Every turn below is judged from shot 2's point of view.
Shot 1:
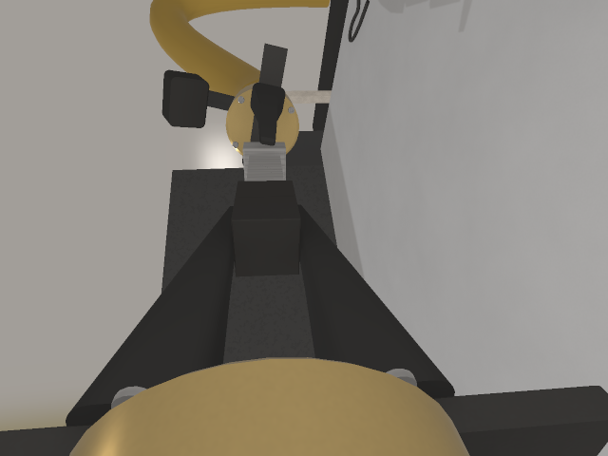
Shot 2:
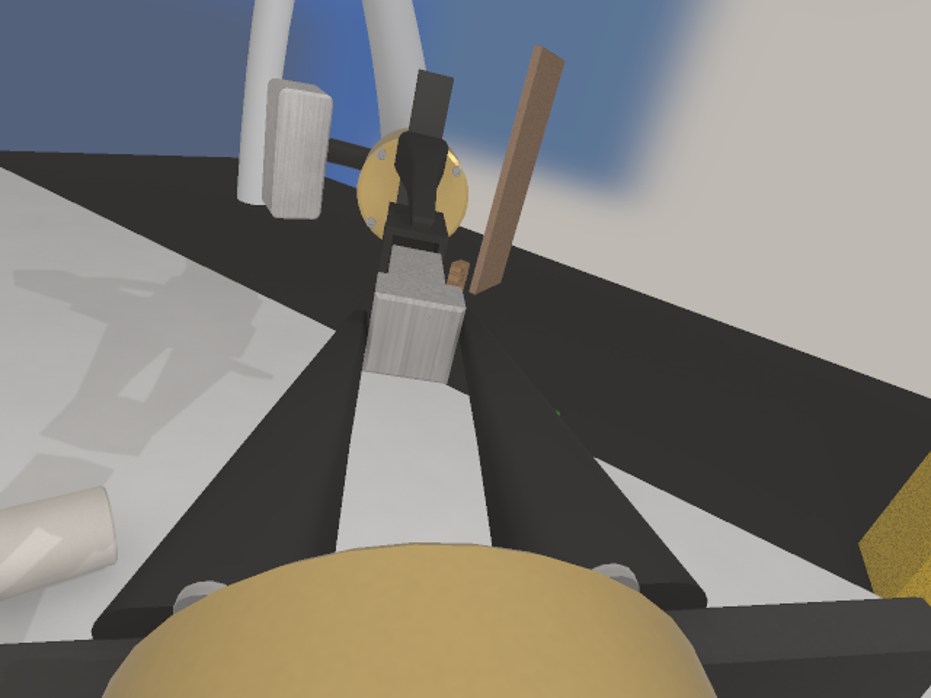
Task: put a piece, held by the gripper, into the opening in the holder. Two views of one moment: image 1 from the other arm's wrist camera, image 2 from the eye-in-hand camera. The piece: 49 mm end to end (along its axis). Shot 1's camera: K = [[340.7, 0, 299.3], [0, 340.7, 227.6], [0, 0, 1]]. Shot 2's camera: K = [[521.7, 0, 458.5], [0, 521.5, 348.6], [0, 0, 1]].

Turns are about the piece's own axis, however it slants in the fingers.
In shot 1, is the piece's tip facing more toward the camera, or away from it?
toward

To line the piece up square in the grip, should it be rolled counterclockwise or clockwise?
counterclockwise

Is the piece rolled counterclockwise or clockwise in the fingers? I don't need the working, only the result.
clockwise
